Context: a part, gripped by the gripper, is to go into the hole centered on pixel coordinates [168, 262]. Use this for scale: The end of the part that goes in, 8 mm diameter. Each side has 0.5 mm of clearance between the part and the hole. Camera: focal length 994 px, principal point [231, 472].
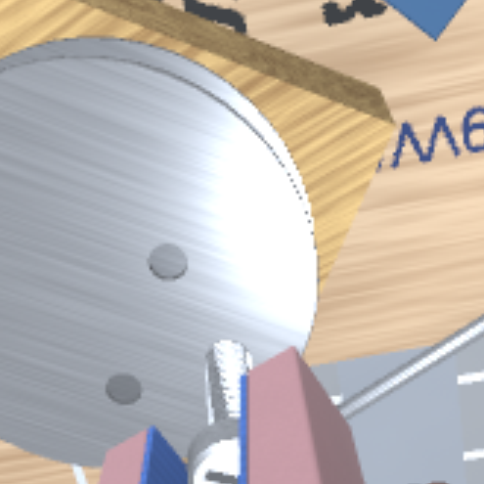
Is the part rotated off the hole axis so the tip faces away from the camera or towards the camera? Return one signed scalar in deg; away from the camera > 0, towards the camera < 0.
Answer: -5.3
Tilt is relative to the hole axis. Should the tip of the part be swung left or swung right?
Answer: It should be swung right.
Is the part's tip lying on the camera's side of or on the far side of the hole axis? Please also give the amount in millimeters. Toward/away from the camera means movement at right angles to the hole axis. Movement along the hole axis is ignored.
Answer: Camera's side, 9.3 mm
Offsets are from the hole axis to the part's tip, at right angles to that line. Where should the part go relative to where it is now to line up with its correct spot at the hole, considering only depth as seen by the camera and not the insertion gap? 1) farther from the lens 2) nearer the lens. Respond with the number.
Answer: 1
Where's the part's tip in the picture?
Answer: [227, 358]
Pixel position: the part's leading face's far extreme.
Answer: [225, 377]
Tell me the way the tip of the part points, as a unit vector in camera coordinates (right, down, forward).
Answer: [-0.06, -0.65, 0.76]
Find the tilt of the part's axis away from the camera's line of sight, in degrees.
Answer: 33.9 degrees
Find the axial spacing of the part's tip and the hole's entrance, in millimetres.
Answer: 60.6 mm
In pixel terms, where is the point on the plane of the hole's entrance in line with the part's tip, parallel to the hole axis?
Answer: [231, 229]
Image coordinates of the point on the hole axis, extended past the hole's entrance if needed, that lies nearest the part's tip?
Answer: [145, 397]
